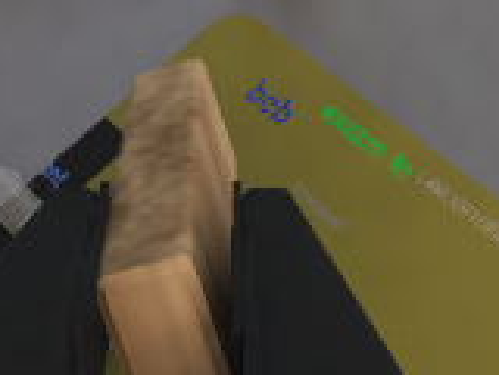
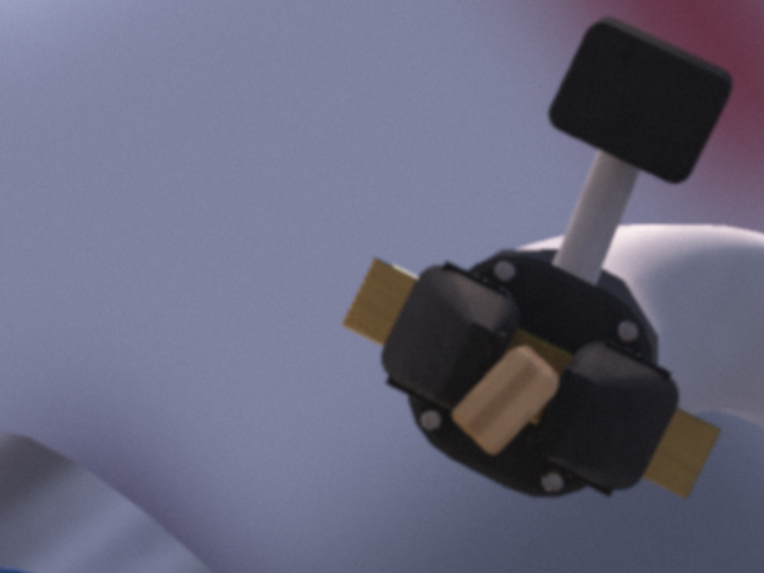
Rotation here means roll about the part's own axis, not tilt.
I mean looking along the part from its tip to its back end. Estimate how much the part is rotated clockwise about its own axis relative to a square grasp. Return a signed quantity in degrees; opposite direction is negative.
17.0
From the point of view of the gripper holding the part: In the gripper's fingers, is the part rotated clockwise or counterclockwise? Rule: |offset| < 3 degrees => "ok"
Counterclockwise
